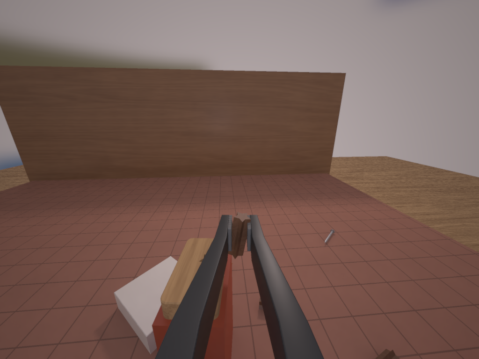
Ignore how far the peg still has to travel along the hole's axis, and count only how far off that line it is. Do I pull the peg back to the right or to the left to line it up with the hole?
left

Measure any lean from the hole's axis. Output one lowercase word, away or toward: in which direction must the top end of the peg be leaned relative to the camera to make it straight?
away

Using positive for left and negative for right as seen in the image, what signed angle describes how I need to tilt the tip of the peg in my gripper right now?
-8°

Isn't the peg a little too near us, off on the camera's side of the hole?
No

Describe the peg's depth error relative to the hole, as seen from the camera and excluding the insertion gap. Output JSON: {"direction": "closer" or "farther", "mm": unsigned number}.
{"direction": "farther", "mm": 2}

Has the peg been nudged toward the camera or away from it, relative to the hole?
Away from it
